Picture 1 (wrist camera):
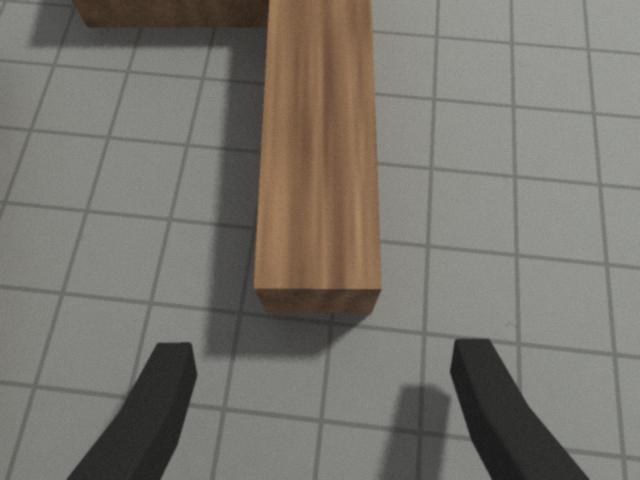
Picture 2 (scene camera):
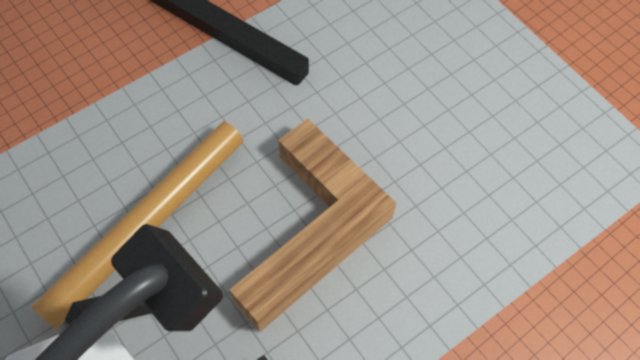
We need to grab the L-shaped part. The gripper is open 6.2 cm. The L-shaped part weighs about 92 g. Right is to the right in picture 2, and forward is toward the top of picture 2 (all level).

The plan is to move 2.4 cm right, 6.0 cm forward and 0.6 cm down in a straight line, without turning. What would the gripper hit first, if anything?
The L-shaped part
